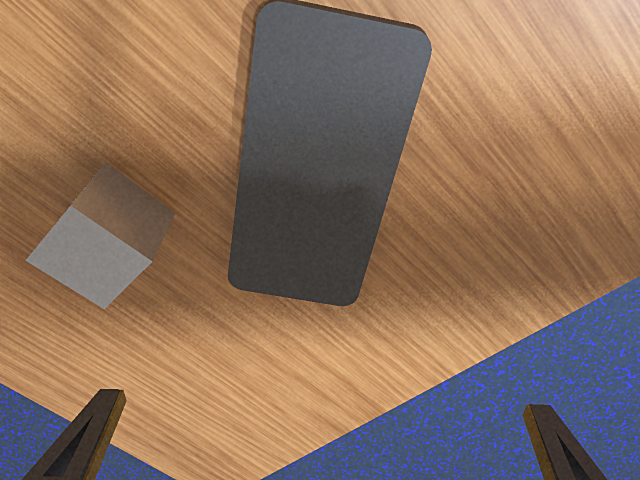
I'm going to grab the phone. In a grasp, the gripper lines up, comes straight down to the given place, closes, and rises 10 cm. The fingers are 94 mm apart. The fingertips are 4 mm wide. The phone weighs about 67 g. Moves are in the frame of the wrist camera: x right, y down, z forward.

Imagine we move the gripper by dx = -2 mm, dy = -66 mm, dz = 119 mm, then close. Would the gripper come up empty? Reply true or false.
false

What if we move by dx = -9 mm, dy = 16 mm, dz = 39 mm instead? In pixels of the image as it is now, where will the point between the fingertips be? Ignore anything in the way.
(294, 416)

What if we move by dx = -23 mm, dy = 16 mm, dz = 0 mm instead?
(226, 469)

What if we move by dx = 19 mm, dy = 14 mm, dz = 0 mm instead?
(406, 463)

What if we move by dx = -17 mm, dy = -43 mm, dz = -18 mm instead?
(239, 216)
